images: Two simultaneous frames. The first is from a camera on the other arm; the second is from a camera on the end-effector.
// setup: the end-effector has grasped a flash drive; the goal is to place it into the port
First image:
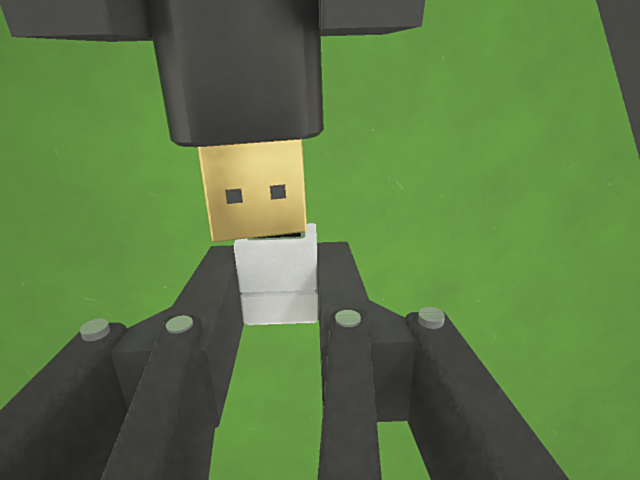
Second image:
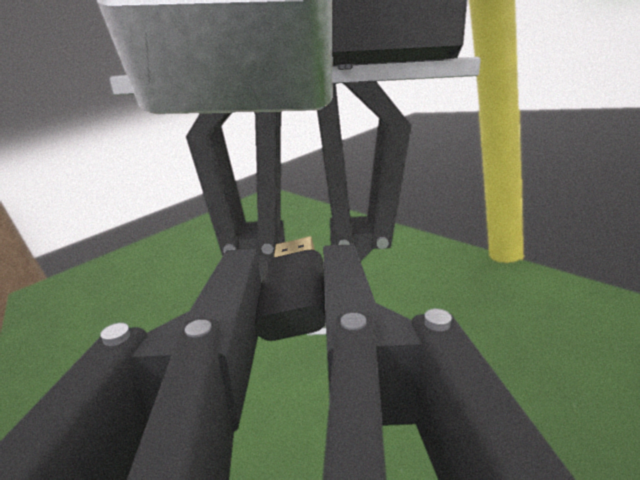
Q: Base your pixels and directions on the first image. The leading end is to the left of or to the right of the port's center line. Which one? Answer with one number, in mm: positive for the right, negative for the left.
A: -3

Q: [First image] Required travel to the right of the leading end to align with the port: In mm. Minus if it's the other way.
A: 3

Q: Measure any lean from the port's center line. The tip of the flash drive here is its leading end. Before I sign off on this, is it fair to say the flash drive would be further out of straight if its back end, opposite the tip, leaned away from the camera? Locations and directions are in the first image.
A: Yes

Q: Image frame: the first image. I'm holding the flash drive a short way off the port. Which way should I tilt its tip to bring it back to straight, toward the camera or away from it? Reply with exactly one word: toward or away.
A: away

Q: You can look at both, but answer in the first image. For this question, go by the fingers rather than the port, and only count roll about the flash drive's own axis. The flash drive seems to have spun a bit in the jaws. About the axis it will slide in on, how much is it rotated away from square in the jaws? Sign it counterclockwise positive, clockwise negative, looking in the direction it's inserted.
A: 11°

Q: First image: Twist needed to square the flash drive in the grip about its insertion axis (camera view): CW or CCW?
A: CW

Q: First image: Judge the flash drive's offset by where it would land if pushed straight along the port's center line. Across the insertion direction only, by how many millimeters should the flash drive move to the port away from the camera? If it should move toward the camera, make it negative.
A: +45 mm

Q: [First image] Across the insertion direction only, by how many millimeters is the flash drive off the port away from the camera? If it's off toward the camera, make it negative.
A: -45 mm

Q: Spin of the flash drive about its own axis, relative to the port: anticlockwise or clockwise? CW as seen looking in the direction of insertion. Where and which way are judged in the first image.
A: Anticlockwise

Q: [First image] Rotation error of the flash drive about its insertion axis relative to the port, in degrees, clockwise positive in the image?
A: -11

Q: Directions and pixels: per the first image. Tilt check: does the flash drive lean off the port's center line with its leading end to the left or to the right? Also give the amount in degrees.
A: Right, 1°
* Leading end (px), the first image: (259, 231)
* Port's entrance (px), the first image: (276, 234)
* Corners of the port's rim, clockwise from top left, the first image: (253, 231), (301, 229), (300, 237), (251, 238)
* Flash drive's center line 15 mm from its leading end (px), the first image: (246, 112)
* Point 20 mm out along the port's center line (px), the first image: (270, 155)
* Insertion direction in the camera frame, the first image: [0.02, 0.91, 0.42]
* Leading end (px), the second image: (295, 246)
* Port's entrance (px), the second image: (310, 322)
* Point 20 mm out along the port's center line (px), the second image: (310, 353)
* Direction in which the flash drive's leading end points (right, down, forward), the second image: [-0.02, -0.44, 0.90]
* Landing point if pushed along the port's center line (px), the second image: (297, 222)
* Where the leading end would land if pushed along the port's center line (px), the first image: (270, 354)

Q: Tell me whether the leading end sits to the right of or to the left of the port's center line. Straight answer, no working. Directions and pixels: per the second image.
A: Left

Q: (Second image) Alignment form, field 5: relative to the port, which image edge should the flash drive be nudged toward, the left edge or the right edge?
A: Right edge
